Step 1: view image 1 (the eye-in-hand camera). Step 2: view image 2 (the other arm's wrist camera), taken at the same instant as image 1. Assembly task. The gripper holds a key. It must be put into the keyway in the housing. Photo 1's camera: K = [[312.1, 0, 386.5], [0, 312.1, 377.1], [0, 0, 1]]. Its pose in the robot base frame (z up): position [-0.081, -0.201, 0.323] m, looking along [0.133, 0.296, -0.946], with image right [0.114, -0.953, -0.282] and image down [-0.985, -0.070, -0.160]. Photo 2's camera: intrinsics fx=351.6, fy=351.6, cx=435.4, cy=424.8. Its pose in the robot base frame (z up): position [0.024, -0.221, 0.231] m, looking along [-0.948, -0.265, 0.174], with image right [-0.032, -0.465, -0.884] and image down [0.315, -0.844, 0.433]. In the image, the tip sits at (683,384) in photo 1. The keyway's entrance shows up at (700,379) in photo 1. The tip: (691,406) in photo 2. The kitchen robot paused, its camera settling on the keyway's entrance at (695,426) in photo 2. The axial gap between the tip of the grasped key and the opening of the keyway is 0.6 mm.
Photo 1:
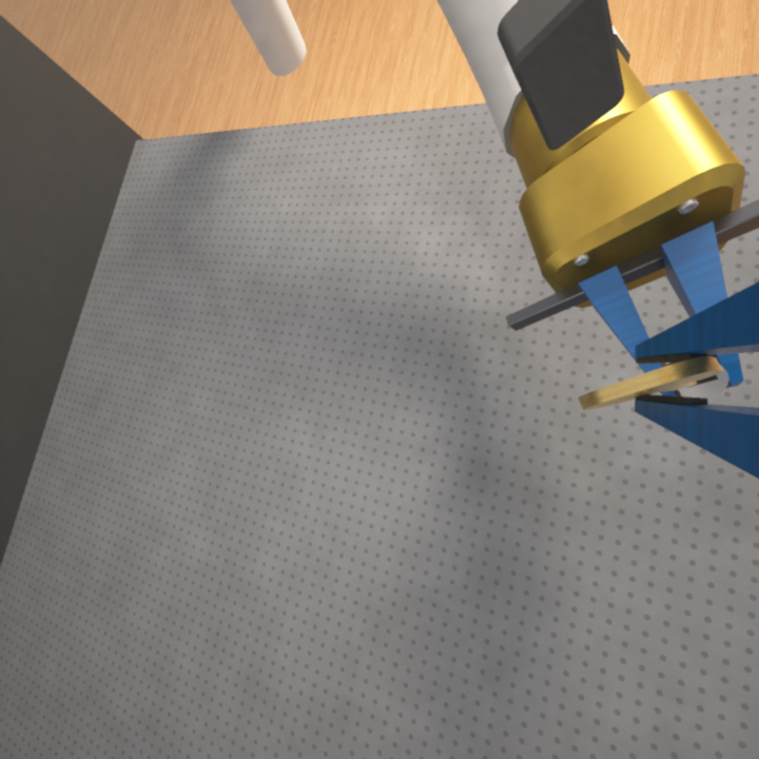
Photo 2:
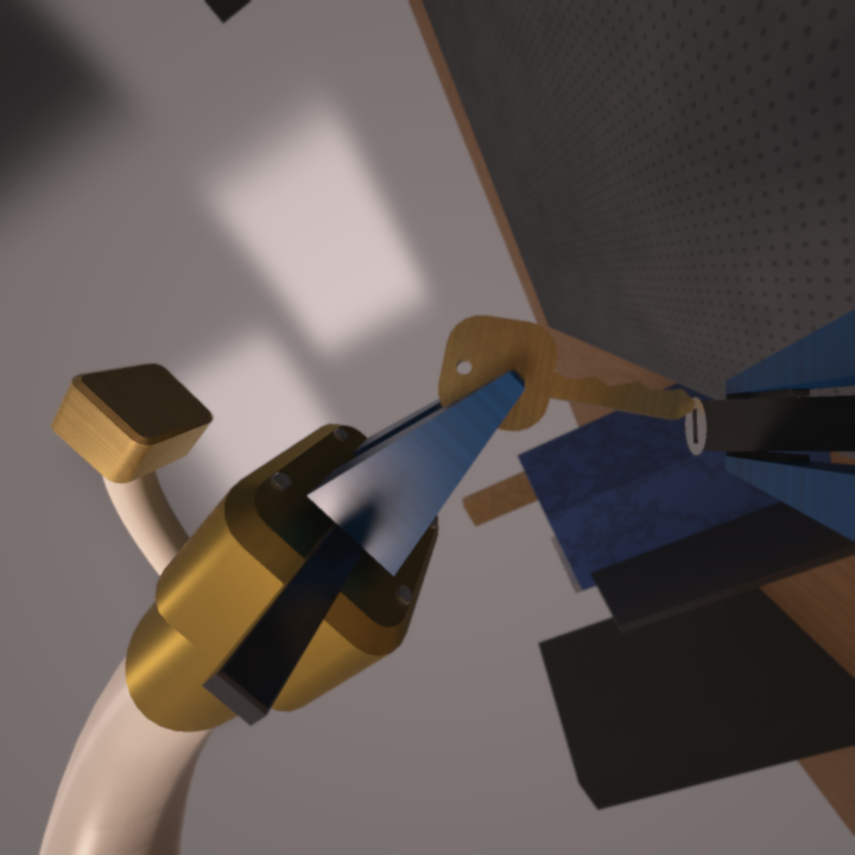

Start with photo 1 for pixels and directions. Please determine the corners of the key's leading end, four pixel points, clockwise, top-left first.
(677,382), (685,380), (689,386), (681,388)
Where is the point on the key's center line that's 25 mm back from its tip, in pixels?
(665,385)
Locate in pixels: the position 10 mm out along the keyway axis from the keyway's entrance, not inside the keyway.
(706,383)
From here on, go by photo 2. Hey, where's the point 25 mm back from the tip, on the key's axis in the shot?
(581,387)
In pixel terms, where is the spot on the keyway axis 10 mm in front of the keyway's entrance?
(646,426)
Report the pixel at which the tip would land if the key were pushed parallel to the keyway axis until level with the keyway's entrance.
(694,406)
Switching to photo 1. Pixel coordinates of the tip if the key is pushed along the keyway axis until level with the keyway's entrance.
(683,384)
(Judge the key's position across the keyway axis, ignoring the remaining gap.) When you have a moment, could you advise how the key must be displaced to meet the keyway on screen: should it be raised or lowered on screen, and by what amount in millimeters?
Raised, 2 mm
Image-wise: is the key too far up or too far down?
Too far down
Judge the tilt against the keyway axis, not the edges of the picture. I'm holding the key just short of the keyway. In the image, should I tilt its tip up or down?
Up
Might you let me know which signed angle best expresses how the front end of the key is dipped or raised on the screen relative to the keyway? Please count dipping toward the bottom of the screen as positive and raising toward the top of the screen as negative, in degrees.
+5.2°
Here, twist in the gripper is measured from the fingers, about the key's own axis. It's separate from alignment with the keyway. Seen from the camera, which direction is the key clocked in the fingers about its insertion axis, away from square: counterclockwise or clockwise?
counterclockwise
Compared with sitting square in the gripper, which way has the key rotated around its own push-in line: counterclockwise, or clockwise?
It has rotated counterclockwise, by 23.1 degrees.
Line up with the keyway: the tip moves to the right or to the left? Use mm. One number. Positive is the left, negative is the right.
-4
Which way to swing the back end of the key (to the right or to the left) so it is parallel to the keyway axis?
Right
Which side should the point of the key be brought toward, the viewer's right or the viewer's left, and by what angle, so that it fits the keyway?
The viewer's left, 15.5°
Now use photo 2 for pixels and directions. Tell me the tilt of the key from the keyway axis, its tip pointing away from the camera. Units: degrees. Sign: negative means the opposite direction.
11.1
